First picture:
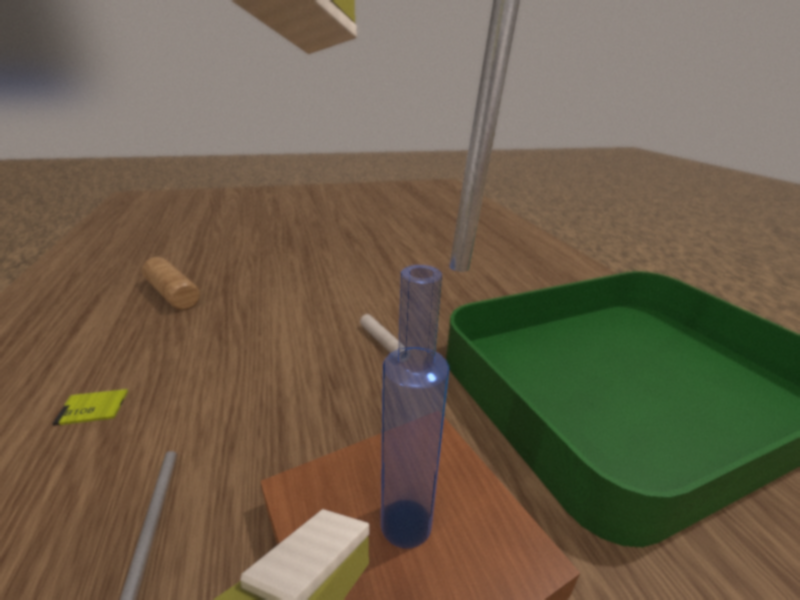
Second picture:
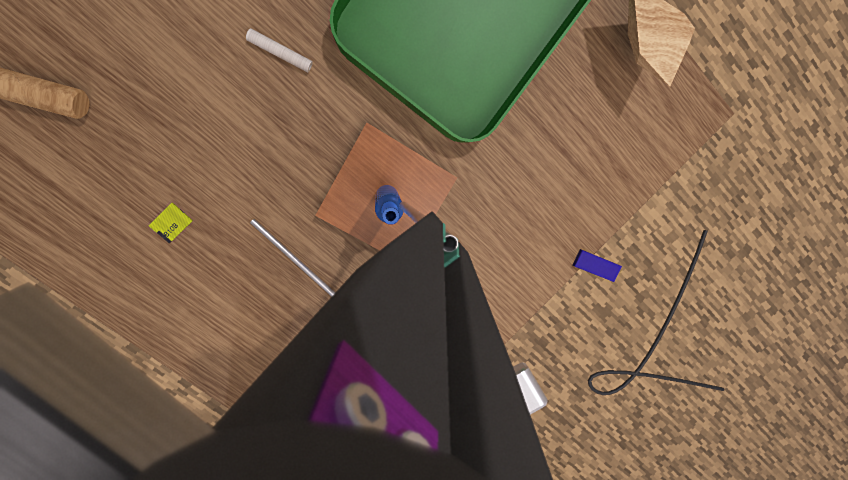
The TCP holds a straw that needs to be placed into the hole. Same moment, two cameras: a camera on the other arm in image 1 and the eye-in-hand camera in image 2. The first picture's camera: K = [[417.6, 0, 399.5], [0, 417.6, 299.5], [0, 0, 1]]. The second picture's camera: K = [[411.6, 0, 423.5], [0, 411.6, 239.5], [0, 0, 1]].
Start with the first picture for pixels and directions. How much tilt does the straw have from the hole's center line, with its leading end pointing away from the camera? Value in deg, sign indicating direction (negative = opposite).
-1
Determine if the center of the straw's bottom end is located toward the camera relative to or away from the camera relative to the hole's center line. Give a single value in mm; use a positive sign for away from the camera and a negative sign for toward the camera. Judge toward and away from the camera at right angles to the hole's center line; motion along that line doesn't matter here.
+3
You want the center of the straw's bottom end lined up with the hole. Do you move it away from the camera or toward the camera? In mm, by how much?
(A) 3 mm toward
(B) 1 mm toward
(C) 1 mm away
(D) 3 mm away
A
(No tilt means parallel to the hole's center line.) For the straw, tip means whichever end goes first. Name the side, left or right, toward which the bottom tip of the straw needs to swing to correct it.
right
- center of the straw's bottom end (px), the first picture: [459, 267]
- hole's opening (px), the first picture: [421, 272]
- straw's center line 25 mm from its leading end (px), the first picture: [474, 181]
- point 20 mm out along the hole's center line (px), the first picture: [425, 204]
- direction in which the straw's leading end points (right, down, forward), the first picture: [-0.09, 0.88, 0.47]
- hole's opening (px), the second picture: [390, 216]
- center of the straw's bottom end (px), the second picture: [403, 205]
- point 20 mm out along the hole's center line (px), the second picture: [391, 221]
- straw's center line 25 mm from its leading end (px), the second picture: [408, 209]
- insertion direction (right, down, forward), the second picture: [-0.11, -0.22, 0.97]
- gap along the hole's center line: 1 mm
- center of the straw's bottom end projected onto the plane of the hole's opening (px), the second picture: [403, 205]
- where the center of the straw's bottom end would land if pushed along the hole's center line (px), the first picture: [458, 271]
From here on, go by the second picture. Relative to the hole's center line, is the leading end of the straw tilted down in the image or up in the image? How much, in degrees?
2° down
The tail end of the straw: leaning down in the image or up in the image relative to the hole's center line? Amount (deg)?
2° up
